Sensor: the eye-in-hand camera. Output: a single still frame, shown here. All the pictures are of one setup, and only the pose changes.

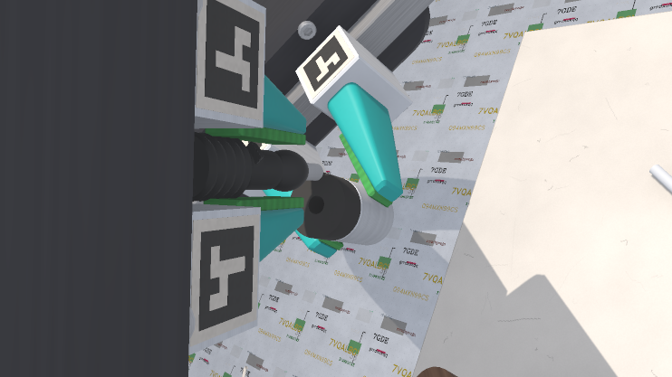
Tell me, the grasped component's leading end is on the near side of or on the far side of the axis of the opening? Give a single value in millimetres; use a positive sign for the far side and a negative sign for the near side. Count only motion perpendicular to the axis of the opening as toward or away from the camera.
+1.9
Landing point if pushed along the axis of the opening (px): [317, 172]
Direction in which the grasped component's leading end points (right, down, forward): [0.52, 0.00, 0.85]

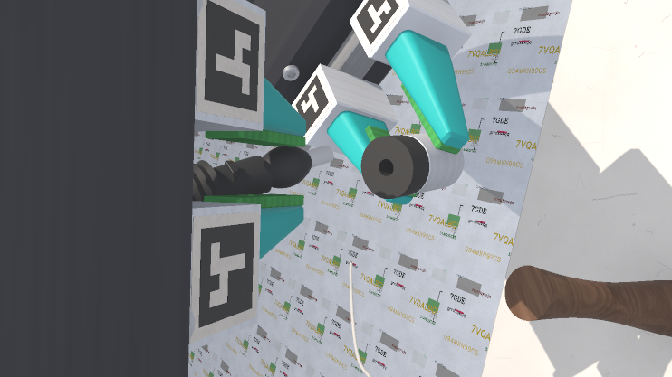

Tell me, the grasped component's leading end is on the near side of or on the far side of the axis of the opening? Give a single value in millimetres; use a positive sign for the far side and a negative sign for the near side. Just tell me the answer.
+3.9
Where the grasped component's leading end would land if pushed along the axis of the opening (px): [370, 149]
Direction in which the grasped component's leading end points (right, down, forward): [0.77, -0.28, 0.58]

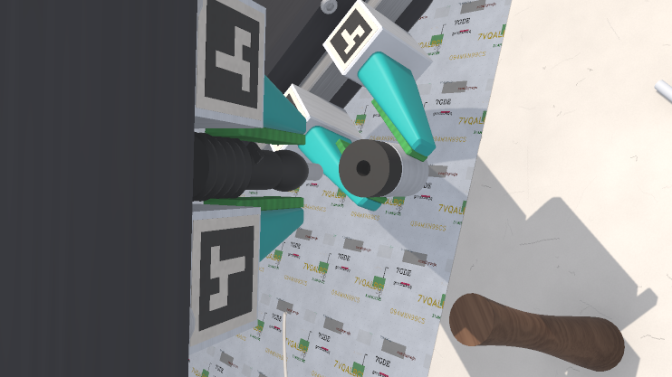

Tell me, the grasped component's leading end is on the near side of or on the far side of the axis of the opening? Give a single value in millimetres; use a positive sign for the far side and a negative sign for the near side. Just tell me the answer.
+0.1
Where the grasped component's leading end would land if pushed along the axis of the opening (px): [362, 174]
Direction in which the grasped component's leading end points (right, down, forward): [0.52, 0.00, 0.85]

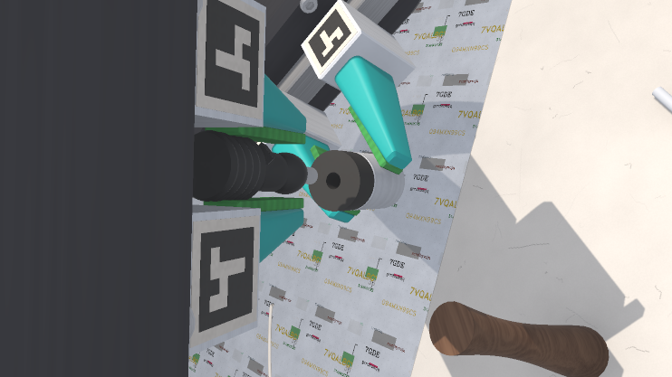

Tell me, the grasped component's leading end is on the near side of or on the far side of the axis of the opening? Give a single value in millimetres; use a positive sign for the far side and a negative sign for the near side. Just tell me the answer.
-0.9
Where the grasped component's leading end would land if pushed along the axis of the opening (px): [336, 176]
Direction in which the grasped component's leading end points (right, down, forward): [0.40, 0.03, 0.92]

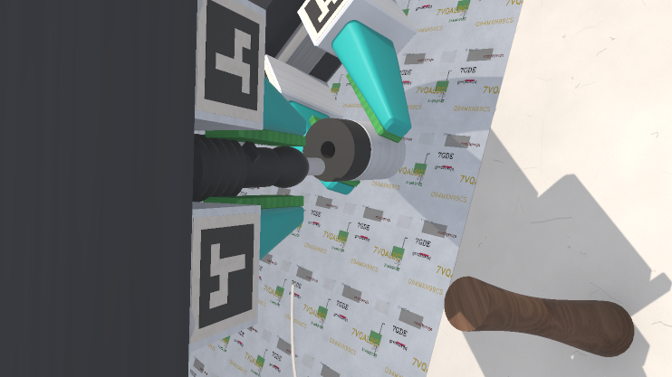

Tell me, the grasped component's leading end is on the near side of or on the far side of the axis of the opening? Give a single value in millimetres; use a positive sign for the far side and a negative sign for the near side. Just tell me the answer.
-1.6
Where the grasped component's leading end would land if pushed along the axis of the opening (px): [333, 166]
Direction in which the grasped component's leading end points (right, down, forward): [0.56, -0.04, 0.83]

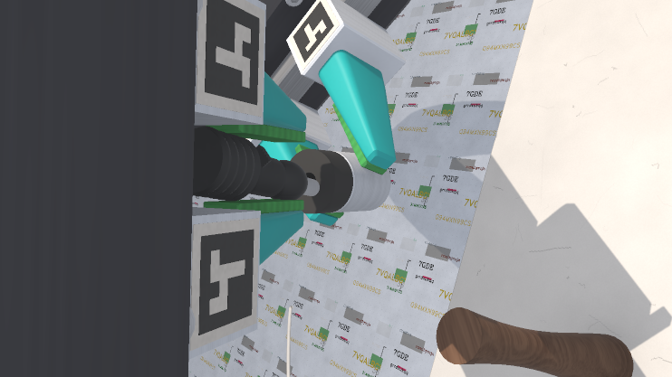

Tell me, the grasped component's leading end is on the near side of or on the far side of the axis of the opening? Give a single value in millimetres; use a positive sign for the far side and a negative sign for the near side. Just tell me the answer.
-2.2
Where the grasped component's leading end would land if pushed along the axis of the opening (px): [316, 187]
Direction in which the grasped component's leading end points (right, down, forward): [0.45, 0.12, 0.89]

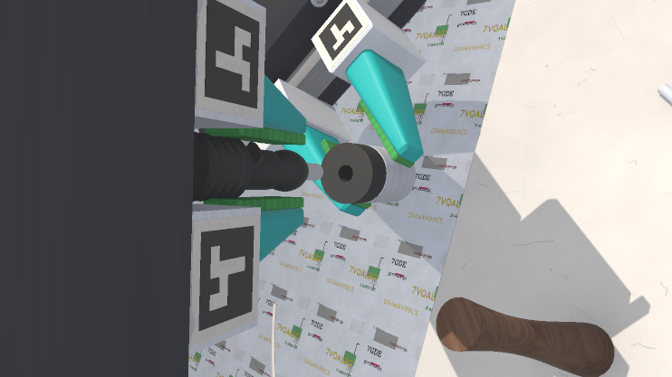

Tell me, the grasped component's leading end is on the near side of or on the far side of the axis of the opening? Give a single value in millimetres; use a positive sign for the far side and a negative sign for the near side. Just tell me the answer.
0.0
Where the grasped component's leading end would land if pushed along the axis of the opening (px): [345, 173]
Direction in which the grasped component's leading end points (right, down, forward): [0.52, 0.00, 0.85]

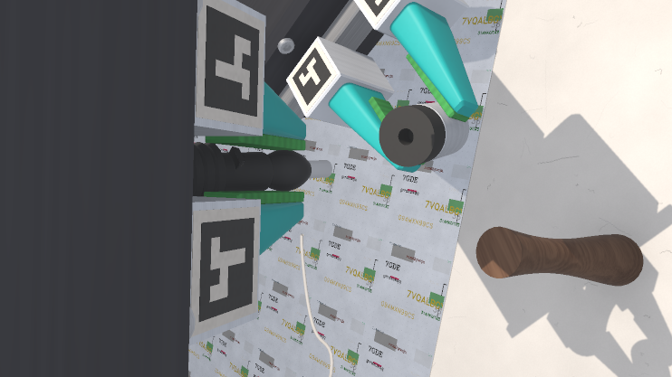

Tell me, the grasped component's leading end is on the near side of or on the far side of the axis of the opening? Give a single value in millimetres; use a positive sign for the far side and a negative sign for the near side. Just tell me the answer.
+9.1
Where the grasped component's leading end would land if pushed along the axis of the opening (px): [375, 156]
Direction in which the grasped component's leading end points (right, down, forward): [0.74, -0.05, 0.67]
